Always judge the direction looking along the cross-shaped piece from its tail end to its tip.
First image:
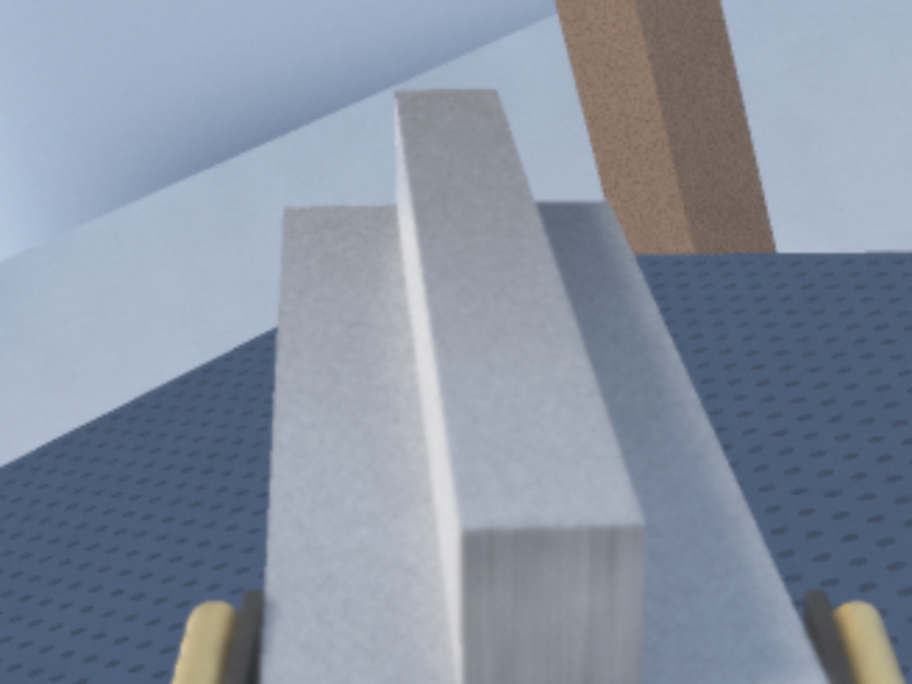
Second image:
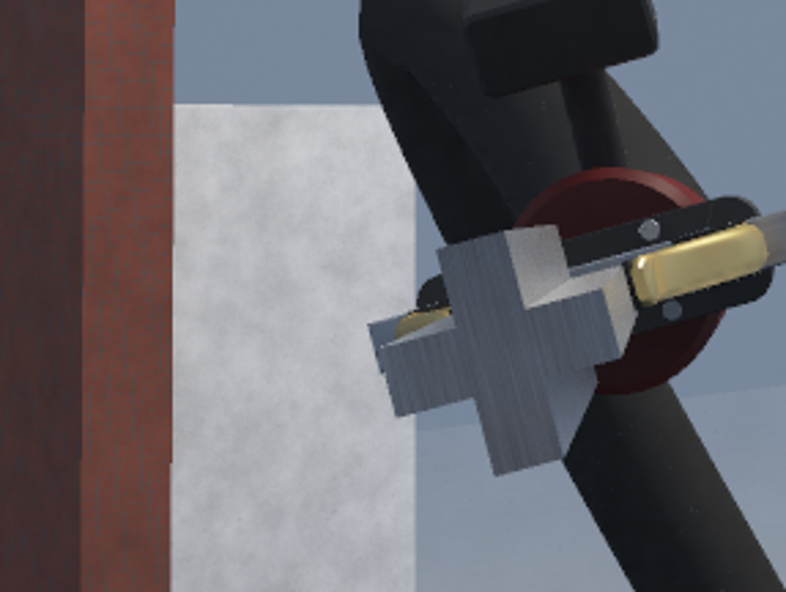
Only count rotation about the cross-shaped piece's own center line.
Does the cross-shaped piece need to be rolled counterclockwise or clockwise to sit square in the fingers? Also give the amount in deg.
0°

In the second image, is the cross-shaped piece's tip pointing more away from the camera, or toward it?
Toward
